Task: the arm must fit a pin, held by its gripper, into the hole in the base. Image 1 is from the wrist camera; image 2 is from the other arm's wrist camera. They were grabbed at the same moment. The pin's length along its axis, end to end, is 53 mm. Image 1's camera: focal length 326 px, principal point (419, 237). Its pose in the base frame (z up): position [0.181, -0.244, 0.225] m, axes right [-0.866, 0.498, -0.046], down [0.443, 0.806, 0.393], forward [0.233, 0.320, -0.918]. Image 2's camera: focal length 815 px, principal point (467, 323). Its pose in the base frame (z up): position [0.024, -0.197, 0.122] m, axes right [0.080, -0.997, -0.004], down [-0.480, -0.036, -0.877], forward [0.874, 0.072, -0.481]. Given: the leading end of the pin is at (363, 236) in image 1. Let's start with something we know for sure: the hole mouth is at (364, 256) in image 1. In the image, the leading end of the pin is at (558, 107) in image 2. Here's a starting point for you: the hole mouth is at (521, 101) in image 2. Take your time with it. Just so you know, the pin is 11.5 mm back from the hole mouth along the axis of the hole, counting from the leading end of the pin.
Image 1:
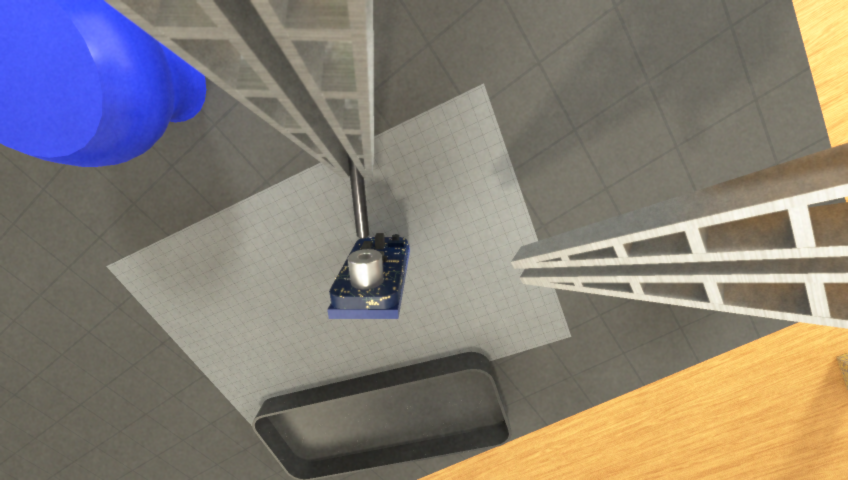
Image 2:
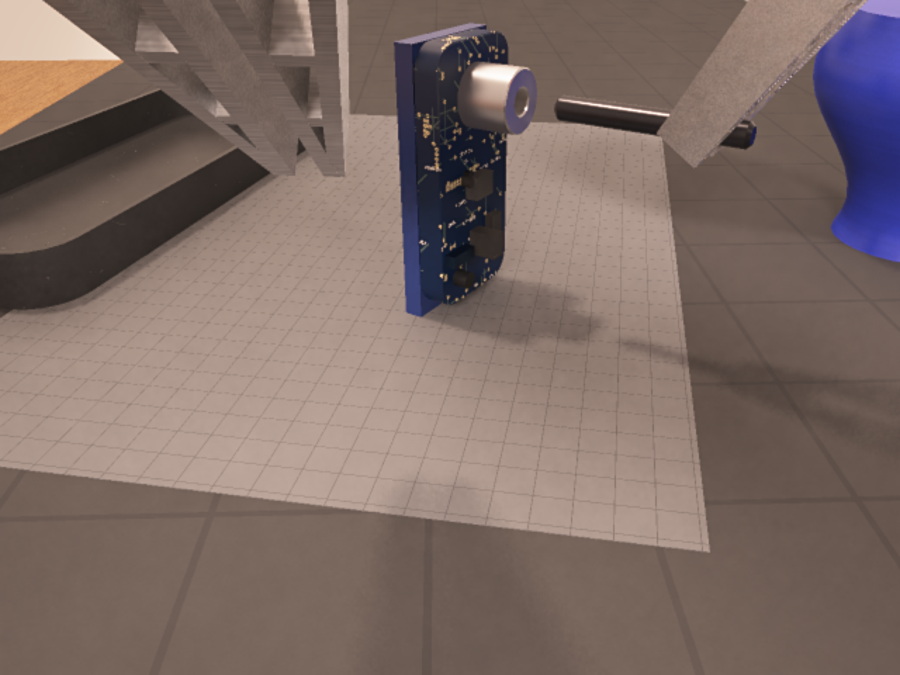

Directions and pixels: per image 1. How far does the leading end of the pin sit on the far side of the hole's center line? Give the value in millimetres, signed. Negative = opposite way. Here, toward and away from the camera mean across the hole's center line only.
0
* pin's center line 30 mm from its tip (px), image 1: (357, 181)
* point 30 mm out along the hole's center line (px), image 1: (359, 203)
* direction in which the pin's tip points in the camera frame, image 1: [0.03, 0.92, 0.39]
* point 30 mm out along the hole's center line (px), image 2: (622, 116)
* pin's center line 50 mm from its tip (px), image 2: (742, 134)
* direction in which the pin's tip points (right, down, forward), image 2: [-0.84, -0.26, 0.48]
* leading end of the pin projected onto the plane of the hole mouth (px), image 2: (521, 102)
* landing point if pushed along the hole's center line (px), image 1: (365, 256)
